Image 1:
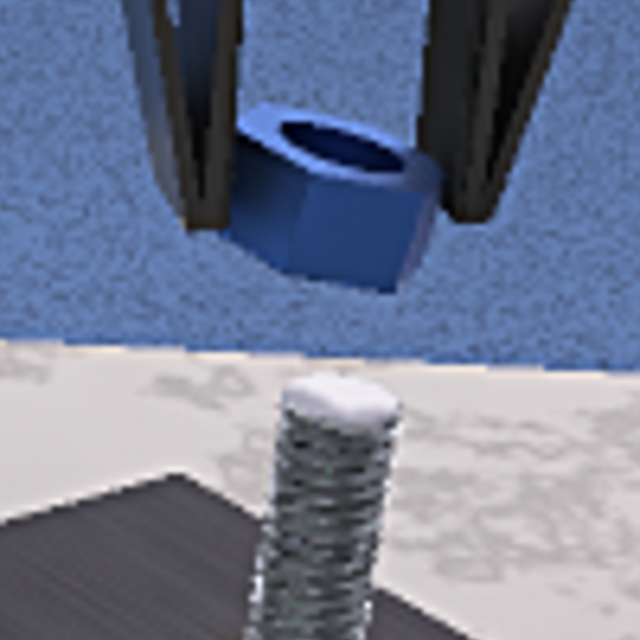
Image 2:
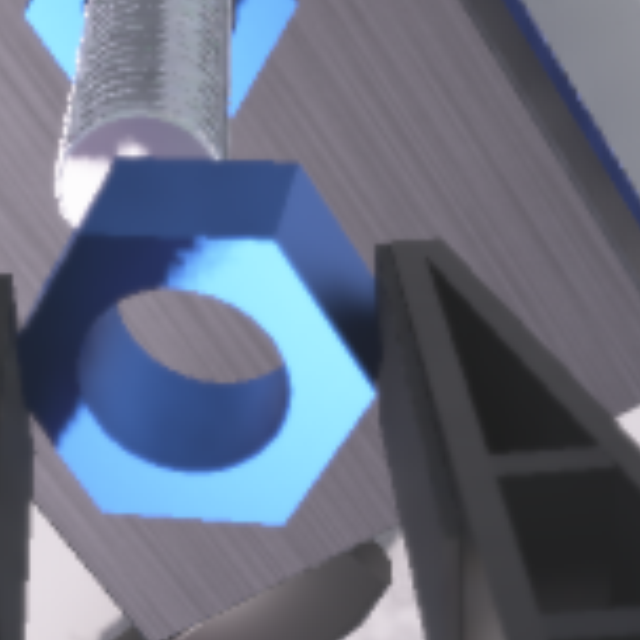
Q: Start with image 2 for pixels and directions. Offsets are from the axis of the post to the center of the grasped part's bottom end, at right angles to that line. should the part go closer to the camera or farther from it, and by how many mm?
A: farther from the camera, 0.7 mm

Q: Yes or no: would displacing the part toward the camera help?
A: No

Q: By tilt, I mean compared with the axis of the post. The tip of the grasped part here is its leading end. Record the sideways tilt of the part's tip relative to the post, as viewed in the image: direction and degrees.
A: Right, 9°

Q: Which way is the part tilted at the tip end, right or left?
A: Right

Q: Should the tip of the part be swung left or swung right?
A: It should be swung left.

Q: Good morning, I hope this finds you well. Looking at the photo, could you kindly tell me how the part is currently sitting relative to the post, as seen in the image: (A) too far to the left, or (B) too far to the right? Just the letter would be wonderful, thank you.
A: B
